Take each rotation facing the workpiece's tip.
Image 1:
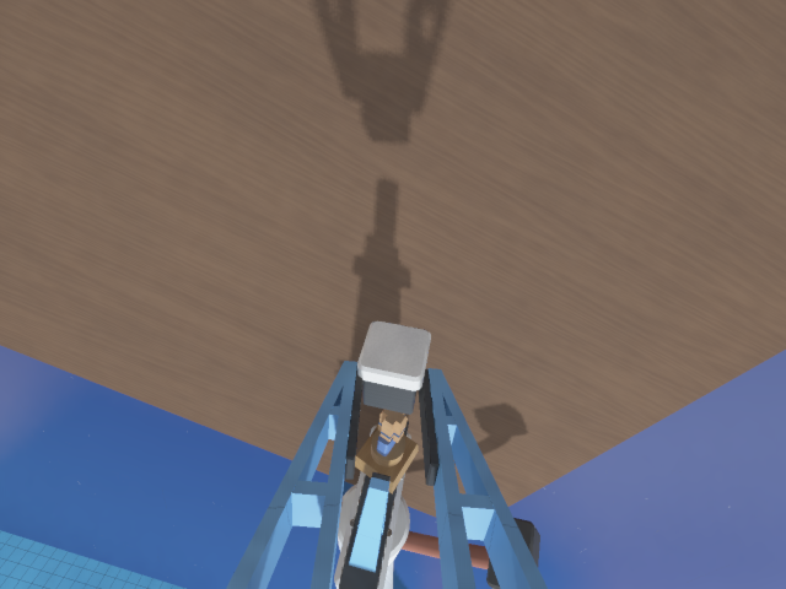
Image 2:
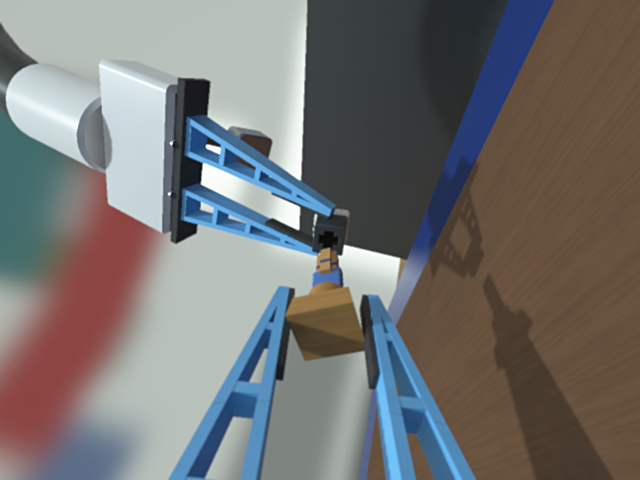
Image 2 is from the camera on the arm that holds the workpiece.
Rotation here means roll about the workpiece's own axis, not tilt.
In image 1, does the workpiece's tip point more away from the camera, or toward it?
Toward

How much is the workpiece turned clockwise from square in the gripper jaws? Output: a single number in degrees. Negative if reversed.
21

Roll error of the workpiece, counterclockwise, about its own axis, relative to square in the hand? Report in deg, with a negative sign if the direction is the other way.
-21
